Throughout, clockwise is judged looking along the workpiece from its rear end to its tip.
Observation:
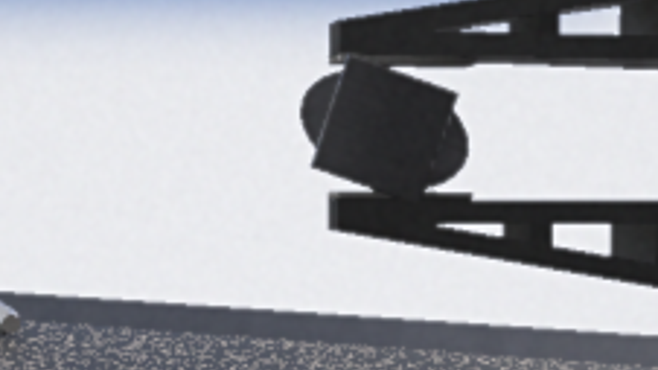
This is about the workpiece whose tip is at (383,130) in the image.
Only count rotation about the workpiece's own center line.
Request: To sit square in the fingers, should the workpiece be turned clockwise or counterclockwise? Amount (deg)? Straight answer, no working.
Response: 19.1 degrees clockwise
